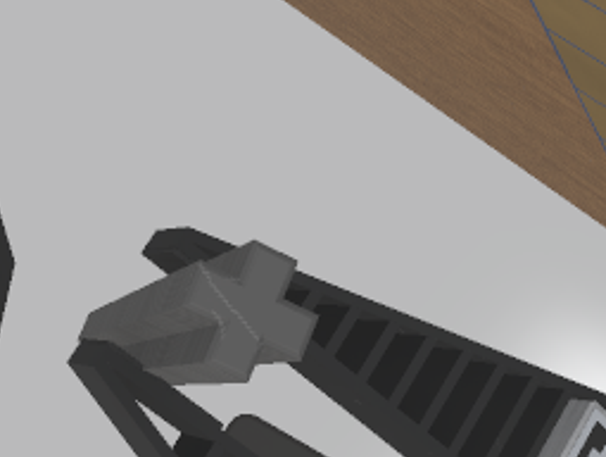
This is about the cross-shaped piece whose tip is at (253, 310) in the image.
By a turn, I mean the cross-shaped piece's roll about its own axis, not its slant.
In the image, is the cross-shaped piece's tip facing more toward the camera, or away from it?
Toward
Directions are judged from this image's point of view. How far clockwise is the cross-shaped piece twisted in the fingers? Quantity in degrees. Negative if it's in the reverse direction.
-11
